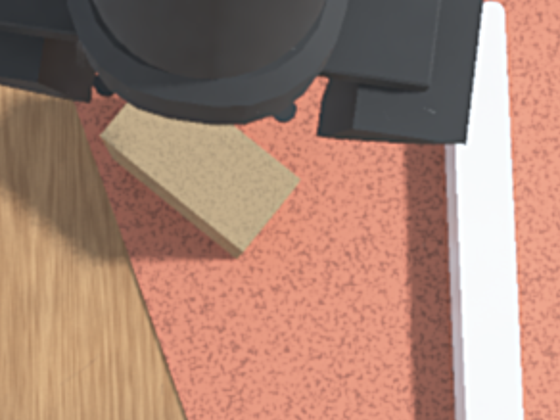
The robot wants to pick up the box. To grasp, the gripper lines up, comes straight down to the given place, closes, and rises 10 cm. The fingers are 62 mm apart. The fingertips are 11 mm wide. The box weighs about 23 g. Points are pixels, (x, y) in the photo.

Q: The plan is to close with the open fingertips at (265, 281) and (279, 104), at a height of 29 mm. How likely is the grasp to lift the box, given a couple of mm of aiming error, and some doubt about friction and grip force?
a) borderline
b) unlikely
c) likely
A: a
